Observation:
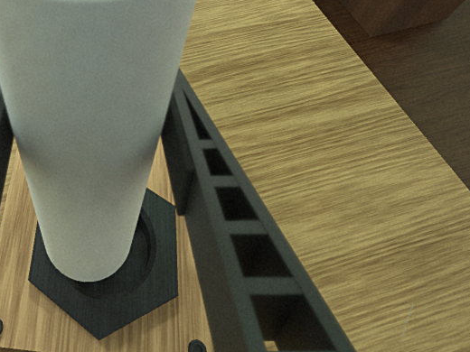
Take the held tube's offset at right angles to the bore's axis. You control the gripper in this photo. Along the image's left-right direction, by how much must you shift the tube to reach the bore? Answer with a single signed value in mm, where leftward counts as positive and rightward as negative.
-6.6 mm

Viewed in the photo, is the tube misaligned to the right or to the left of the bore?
Left

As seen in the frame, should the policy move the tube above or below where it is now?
Below

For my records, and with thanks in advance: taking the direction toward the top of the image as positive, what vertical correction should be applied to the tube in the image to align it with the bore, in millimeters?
-1.6 mm

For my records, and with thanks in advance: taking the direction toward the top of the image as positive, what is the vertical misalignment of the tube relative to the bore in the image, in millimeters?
+1.6 mm

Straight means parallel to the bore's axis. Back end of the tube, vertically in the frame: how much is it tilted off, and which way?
4°, up

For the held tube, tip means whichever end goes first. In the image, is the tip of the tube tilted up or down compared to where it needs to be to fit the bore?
down

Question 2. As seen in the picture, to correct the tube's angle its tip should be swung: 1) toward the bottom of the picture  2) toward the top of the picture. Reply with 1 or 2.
2
